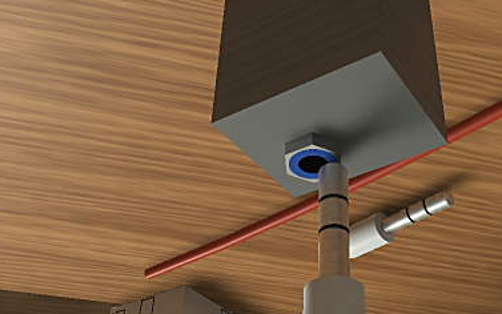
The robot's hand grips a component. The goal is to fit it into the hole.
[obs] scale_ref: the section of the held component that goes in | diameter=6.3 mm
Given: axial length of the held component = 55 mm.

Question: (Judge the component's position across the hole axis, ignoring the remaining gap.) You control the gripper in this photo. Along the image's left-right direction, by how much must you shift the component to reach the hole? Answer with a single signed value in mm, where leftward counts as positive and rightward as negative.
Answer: +4.4 mm
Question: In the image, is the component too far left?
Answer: No
